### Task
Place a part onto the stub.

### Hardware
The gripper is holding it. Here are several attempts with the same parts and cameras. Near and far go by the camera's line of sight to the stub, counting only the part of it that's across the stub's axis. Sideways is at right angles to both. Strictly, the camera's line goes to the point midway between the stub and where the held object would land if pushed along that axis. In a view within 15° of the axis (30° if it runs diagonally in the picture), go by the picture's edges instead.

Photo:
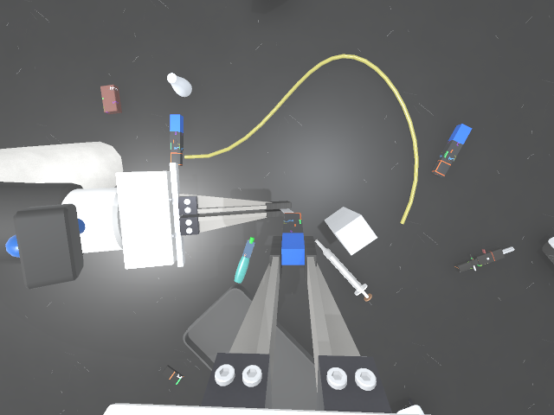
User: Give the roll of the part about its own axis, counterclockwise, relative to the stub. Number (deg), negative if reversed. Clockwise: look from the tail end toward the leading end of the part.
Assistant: 0.0
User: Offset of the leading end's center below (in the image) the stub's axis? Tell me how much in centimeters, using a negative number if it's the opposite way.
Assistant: 0.01
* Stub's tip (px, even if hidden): (289, 213)
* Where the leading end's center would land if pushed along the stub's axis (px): (289, 213)
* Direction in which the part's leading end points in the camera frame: [0.05, -0.30, 0.95]

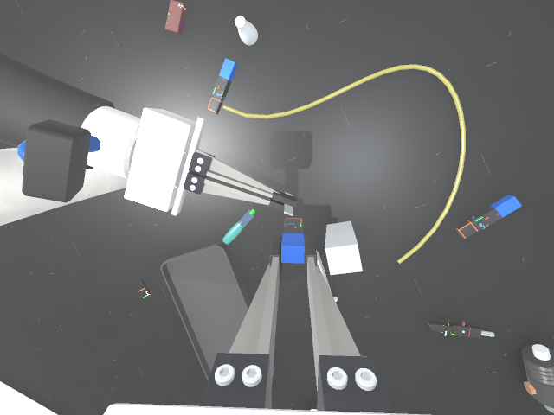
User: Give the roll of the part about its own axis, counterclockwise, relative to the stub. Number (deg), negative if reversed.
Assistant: 22.3
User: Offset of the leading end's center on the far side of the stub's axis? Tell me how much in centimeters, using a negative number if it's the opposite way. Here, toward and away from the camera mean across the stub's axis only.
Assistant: 0.28
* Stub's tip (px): (288, 214)
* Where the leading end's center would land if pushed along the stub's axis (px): (293, 216)
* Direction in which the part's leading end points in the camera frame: [0.07, -0.21, 0.98]

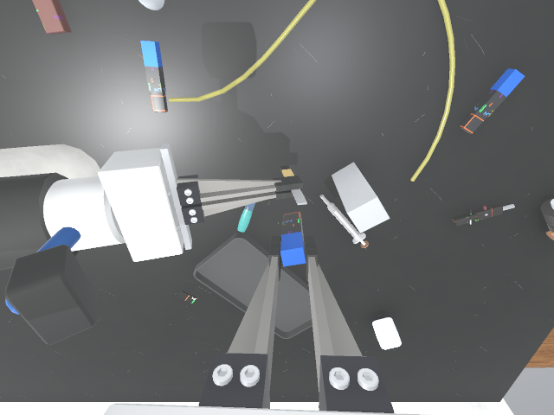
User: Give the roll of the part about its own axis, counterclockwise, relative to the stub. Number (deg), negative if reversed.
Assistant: 10.4
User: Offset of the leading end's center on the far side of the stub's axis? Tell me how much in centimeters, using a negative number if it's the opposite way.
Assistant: 0.64
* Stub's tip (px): (302, 204)
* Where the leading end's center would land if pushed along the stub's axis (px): (292, 215)
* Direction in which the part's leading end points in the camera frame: [0.05, -0.30, 0.95]

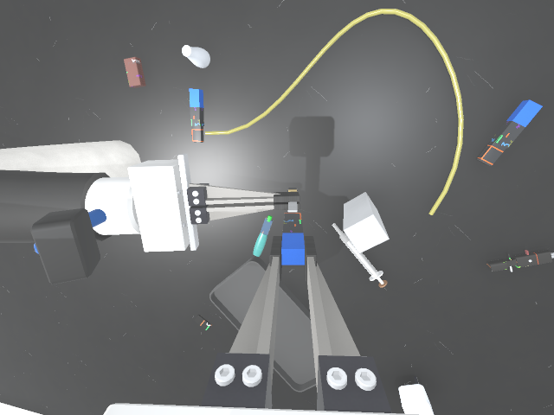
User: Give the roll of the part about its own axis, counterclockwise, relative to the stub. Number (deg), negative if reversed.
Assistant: 0.0
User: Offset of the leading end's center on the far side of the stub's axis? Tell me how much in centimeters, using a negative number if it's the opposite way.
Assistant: 0.00
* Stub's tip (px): (292, 211)
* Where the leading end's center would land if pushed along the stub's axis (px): (292, 211)
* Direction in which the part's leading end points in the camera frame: [0.05, -0.30, 0.95]

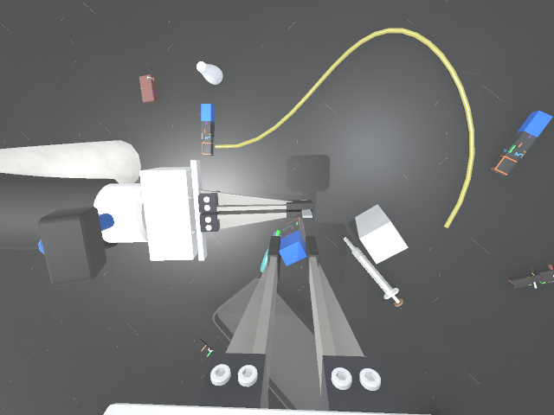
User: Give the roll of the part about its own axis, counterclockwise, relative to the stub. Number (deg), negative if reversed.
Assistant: 26.8
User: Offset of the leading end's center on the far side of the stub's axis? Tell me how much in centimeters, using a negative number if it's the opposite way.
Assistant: 0.37
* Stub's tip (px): (307, 217)
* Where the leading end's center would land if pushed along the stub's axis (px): (294, 222)
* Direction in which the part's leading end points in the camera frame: [0.08, -0.18, 0.98]

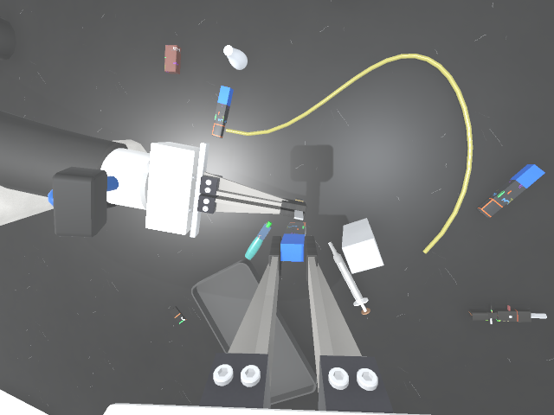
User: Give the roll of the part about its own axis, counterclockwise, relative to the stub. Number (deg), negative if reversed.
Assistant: 11.9
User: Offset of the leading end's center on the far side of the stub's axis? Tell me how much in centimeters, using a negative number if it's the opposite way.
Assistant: 0.12
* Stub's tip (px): (298, 218)
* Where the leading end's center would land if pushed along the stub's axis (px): (298, 219)
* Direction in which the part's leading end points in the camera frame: [0.13, -0.14, 0.98]

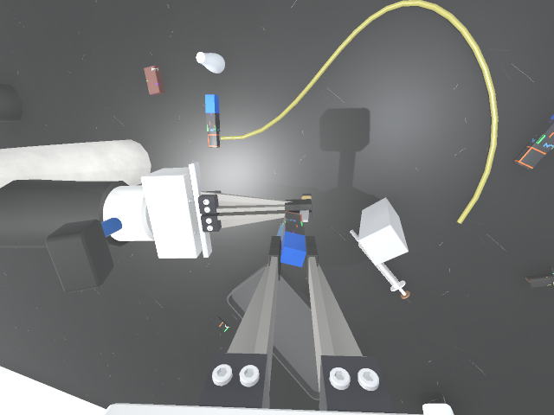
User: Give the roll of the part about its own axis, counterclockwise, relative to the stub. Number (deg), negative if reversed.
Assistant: -16.2
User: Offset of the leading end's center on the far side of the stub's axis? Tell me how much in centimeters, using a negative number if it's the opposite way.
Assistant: -0.37
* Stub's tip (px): (303, 221)
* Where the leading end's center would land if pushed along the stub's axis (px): (293, 215)
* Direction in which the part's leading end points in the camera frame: [0.05, -0.30, 0.95]

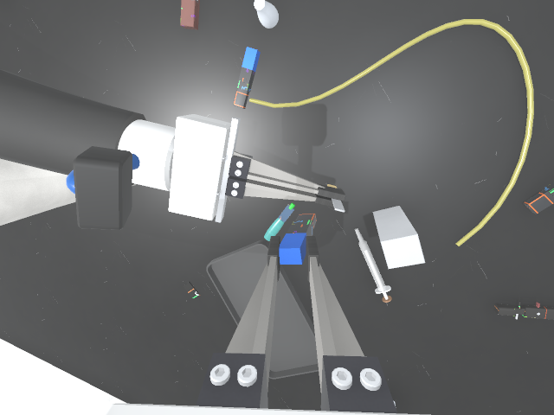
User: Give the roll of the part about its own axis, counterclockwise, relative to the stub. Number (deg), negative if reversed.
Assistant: 22.8
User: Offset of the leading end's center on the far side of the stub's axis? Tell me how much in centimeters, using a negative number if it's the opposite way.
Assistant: 0.01
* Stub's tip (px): (339, 210)
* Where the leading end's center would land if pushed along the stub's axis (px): (307, 216)
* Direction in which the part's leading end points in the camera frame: [0.26, -0.29, 0.92]
